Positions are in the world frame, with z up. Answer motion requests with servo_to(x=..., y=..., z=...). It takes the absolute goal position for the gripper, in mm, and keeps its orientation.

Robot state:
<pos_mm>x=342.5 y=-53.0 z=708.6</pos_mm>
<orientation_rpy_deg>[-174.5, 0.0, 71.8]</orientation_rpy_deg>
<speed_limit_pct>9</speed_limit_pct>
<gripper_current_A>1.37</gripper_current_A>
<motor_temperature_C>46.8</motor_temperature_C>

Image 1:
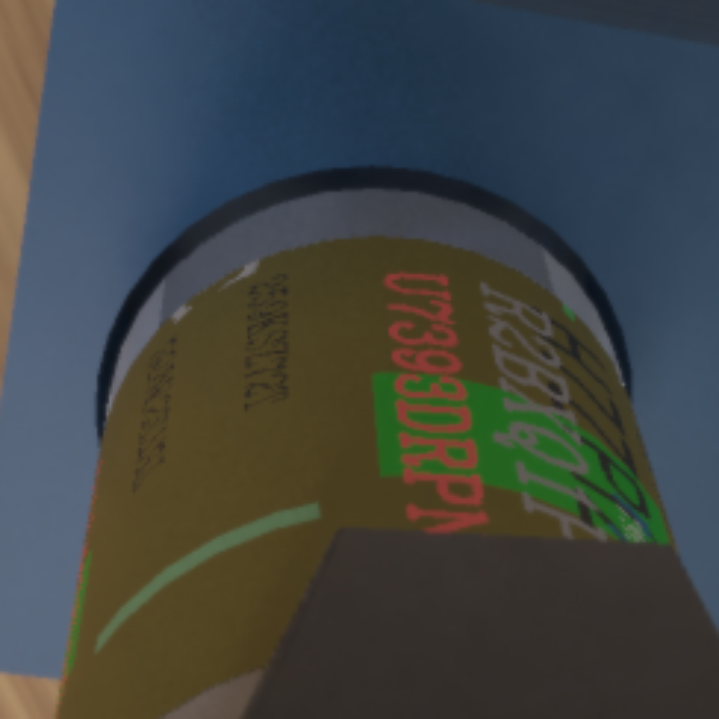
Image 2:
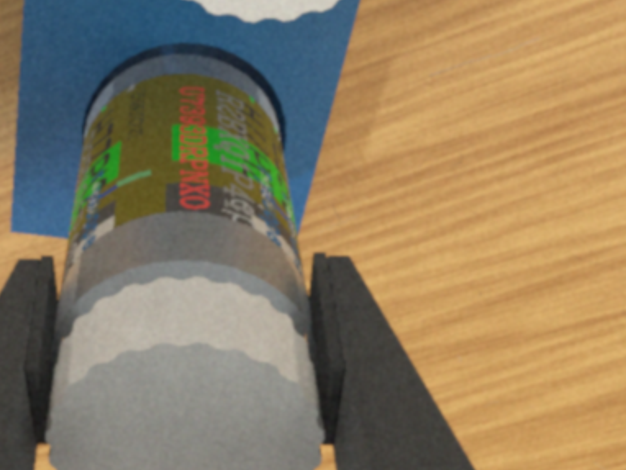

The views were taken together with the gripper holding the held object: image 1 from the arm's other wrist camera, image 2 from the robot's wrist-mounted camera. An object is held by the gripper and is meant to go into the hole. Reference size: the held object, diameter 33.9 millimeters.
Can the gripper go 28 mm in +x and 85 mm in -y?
servo_to(x=370.5, y=-138.0, z=708.6)
